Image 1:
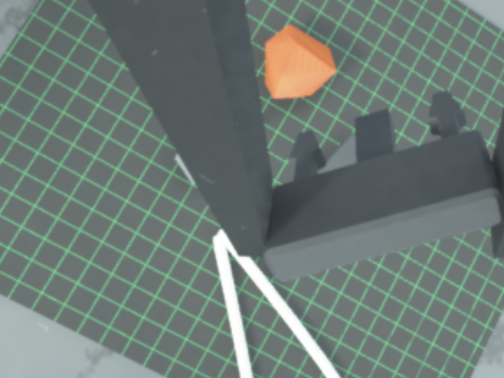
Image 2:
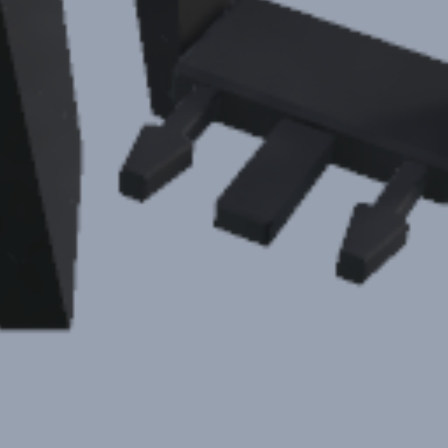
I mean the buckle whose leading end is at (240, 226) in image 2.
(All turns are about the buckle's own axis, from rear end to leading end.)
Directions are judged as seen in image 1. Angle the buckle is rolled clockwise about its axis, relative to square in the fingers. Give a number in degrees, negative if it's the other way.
-18
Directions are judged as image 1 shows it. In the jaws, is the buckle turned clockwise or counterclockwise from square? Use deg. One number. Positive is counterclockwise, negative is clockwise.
18
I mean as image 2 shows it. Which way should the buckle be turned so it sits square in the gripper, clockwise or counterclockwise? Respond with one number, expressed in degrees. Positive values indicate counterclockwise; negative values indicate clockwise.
18
